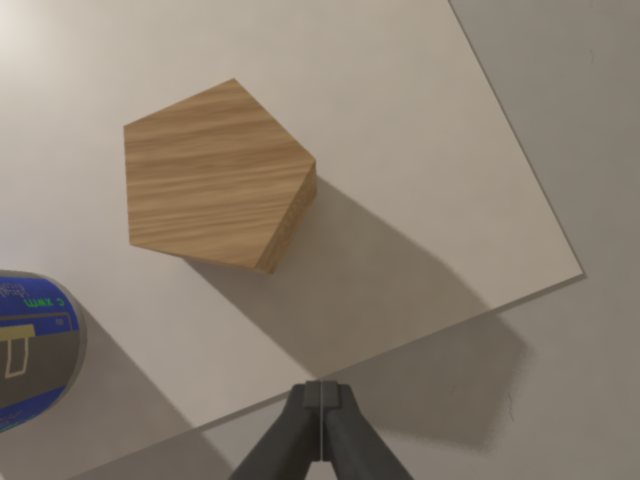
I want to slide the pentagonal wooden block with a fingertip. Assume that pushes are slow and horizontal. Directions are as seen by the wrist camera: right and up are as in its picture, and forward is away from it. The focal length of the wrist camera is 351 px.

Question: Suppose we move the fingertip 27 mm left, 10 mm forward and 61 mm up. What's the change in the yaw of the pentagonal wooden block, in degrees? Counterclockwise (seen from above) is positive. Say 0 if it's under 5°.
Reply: 0

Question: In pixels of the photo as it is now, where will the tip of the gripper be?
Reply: [251, 236]
